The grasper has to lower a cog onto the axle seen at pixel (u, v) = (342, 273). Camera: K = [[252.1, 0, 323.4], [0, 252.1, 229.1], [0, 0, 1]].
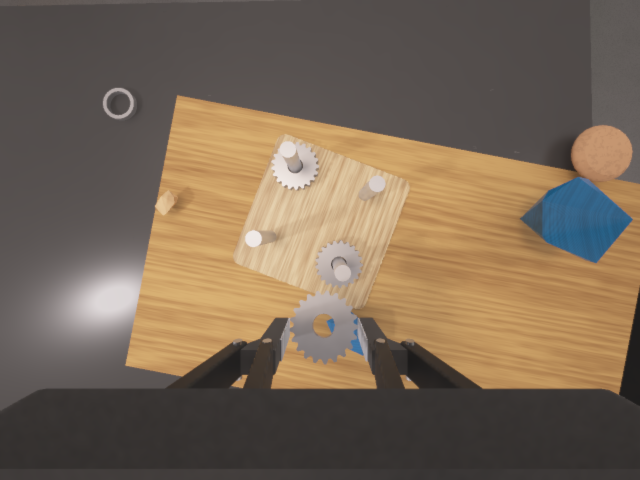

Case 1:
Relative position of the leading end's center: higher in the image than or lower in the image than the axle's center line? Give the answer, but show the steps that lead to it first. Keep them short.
Leading end at (324, 325), axle at (342, 273)
Gap along the axis ≈ 15.6 mm
Pushed straight on, it lands at (324, 317)
Its miss has a component of 44.3 px down in the image
Scale that way ≈ 1.29 px/mm
Offset = 44.3 / 1.29 = 34.3 mm
=> lower
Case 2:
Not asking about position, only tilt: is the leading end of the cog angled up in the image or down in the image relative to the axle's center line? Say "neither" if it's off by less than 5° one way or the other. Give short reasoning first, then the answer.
Leading end at (324, 325)
10 mm back along its center line: (323, 325)
If it were straight, that would be at (324, 330)
The difference has a component of 4.7 px up in the image
At about 1.48 px/mm, that's 4.7 / 1.48 = 3.2 mm
Its rear end leans asin(3.2 / 10) = 19° that way, so its leading end points down in the image
=> down
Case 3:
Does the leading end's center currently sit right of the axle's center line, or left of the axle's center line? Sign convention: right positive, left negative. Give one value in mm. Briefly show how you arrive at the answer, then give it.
Leading end at (324, 325), axle at (342, 273)
Gap along the axis ≈ 15.6 mm
Pushed straight on, it lands at (324, 317)
Its miss has a component of 18.8 px left
Scale that way ≈ 1.29 px/mm
Offset = 18.8 / 1.29 = 14.6 mm
=> -14.6
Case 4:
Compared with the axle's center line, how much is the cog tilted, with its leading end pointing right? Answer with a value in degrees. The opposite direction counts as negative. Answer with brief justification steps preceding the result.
Leading end at (324, 325)
10 mm back along its center line: (323, 325)
If it were straight, that would be at (324, 330)
The difference has a component of 0.3 px left
At about 1.48 px/mm, that's 0.3 / 1.48 = 0.2 mm
Its rear end leans asin(0.2 / 10) = 1° that way, so its leading end points right
=> 1
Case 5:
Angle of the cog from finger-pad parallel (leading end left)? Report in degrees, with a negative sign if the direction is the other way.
-1
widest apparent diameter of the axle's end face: 16 px
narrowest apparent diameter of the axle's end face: 16 px
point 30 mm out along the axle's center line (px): (346, 281)
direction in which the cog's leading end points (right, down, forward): [0.02, 0.32, 0.95]
